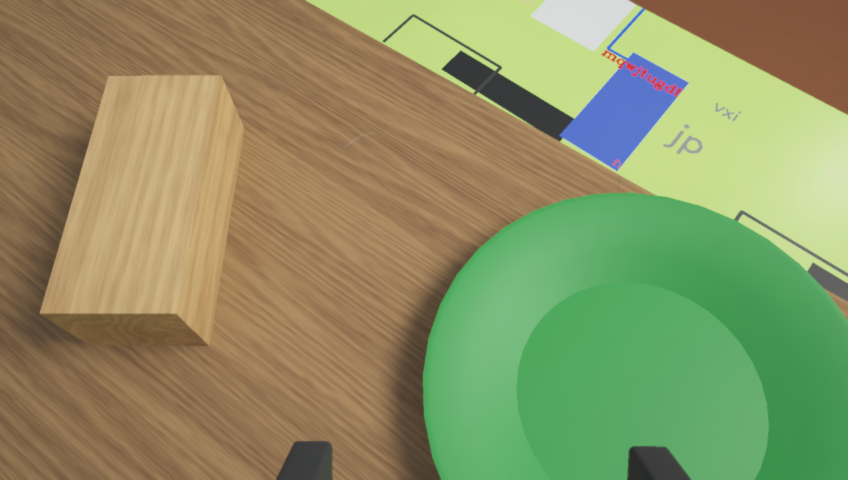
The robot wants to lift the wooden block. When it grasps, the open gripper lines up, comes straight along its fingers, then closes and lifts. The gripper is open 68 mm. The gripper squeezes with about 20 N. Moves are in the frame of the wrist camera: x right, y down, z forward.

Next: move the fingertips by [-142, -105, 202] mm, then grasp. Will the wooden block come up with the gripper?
Yes
